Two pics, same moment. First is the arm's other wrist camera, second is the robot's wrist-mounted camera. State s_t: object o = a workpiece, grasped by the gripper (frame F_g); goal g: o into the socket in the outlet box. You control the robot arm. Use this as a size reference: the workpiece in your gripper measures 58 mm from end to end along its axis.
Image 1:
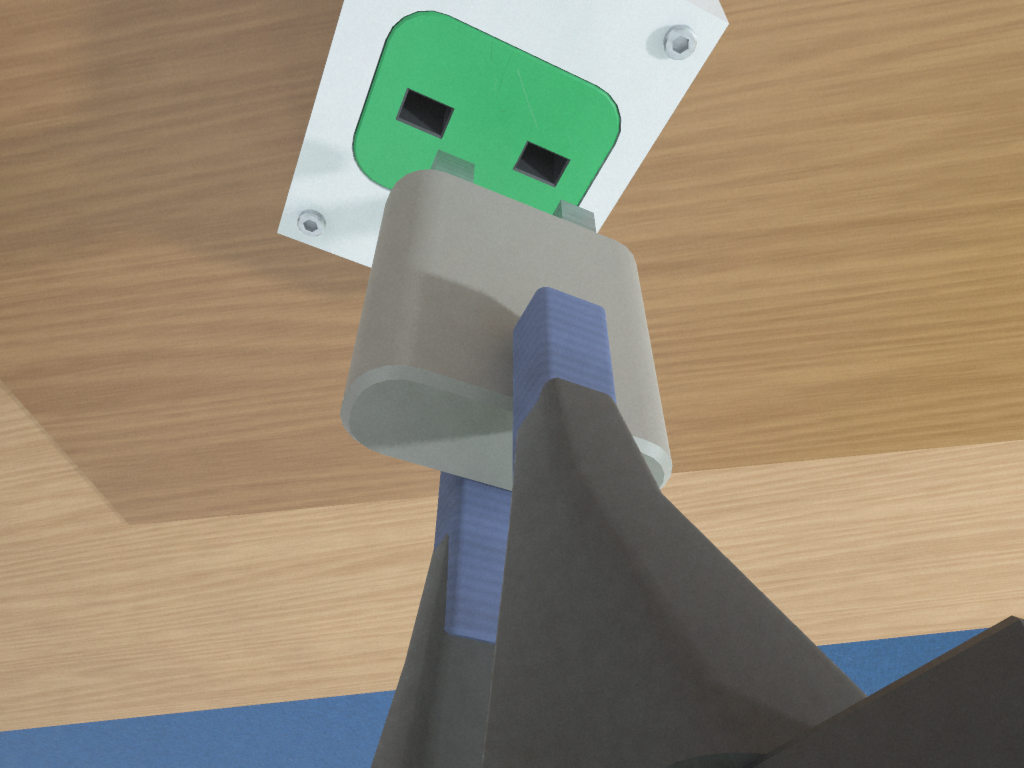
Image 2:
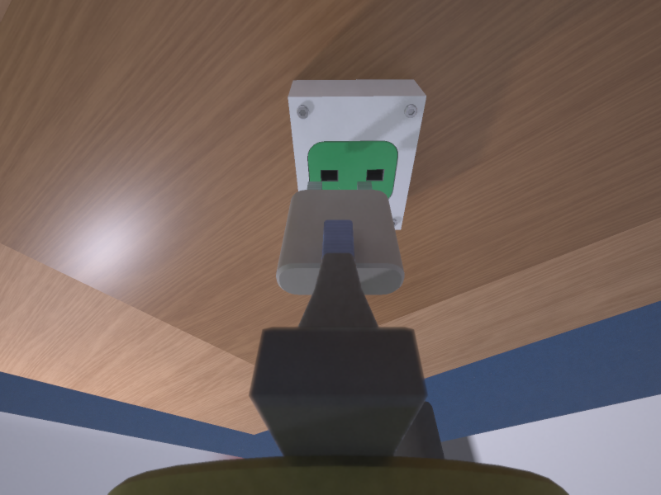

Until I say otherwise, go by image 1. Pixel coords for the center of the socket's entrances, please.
(484,139)
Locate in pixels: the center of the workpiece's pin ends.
(513,190)
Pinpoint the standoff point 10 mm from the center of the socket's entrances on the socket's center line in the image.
(481,169)
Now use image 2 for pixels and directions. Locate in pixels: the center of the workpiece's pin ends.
(339,184)
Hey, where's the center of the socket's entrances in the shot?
(352,175)
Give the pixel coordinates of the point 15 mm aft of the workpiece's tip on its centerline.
(339,203)
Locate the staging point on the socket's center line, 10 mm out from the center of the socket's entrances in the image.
(353,186)
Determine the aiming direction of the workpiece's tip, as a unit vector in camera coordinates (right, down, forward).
[0.00, -0.71, 0.71]
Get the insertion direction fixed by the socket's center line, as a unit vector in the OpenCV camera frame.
[-0.03, -0.70, 0.71]
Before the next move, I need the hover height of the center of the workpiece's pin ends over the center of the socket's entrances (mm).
10
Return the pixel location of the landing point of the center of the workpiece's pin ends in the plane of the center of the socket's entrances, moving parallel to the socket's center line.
(339,173)
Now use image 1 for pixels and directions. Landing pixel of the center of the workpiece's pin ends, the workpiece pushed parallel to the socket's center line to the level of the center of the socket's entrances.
(515,159)
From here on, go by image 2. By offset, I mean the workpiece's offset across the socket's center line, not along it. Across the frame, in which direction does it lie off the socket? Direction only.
left
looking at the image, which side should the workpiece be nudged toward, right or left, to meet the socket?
right
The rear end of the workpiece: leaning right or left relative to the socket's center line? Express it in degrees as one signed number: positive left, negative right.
1
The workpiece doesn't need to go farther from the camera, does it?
Yes, it does.
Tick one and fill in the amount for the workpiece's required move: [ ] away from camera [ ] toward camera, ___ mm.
Away from camera, 2 mm
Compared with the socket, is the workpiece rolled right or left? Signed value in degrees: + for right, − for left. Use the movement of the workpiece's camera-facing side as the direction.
0
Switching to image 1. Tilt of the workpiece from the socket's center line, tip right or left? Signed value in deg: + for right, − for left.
-1
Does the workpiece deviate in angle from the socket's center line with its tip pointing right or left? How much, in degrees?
1 deg left
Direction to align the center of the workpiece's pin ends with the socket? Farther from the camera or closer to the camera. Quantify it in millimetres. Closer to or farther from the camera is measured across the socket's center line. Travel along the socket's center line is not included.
3 mm closer
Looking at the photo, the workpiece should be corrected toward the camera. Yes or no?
Yes
